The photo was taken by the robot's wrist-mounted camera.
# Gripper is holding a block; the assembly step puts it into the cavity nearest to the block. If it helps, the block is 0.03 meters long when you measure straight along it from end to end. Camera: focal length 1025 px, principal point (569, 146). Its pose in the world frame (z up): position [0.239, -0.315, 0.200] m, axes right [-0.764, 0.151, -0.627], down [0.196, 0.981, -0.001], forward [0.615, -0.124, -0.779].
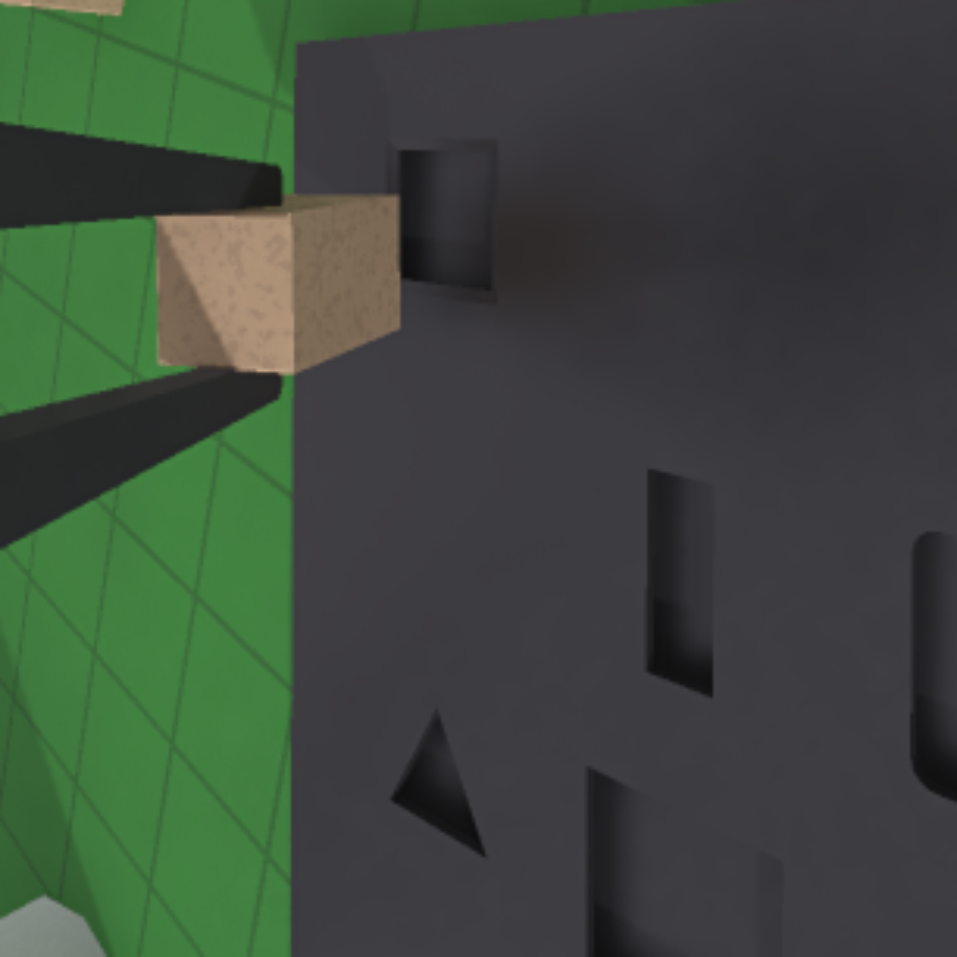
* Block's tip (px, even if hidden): (342, 259)
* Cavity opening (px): (439, 217)
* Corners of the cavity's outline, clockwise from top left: (394, 150), (488, 151), (488, 291), (393, 279)
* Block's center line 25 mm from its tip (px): (242, 285)
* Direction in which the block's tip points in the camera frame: [0.30, -0.02, 0.95]
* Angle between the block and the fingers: 8°
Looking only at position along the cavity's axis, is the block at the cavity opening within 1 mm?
No
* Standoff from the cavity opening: 10.8 mm
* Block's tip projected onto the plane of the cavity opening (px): (396, 254)
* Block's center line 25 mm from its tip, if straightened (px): (190, 275)
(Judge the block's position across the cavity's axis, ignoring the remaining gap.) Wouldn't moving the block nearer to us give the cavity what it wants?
Yes
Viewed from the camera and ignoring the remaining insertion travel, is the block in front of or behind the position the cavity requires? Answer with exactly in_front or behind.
behind
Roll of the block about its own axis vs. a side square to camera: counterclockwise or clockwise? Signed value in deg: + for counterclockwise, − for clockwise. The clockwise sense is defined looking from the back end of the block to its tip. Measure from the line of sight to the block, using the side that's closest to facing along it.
-14
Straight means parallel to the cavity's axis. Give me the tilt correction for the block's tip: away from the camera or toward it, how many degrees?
Toward the camera, 21°
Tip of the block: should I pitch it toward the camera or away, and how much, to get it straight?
Toward, 21°
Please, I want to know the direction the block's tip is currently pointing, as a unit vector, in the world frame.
[0.36, -0.10, -0.93]
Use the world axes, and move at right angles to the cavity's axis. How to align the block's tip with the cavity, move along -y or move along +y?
-y
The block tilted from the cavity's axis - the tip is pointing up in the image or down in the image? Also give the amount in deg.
Up, 4°
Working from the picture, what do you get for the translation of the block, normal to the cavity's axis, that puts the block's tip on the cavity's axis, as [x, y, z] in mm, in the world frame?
[-10.8, -4.1, 0.0]
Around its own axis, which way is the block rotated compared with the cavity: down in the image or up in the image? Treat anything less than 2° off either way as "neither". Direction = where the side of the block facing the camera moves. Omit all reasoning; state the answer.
neither
